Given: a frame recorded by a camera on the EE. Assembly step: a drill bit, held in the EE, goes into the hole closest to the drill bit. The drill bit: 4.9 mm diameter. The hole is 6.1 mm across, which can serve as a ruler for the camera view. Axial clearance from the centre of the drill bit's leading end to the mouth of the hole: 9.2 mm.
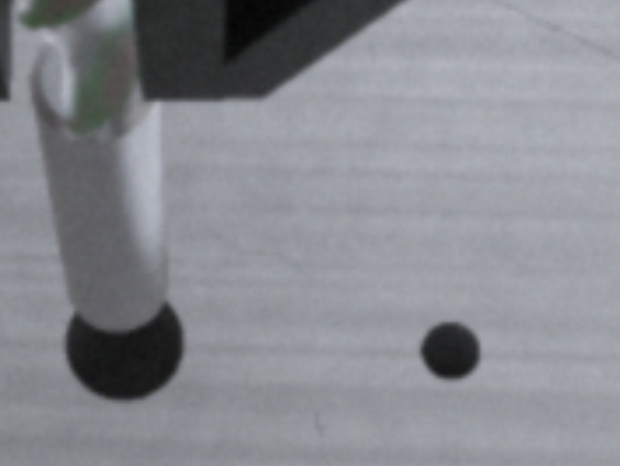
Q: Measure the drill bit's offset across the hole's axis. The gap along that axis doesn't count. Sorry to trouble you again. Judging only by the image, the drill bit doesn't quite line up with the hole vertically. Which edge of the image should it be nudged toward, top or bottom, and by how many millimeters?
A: Bottom, 0.6 mm
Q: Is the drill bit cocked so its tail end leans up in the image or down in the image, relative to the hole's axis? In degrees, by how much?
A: 0°
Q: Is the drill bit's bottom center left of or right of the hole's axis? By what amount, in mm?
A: 0.0 mm
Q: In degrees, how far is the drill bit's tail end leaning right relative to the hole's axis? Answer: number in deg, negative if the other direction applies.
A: 0
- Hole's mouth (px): (124, 342)
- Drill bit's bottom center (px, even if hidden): (117, 284)
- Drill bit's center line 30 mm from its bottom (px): (93, 76)
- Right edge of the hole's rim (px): (184, 342)
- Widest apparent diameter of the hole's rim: 120 px
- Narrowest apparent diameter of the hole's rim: 115 px
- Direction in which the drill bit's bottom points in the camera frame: [-0.01, 0.29, 0.96]
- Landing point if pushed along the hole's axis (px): (124, 331)
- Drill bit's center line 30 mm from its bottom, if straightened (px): (87, 79)
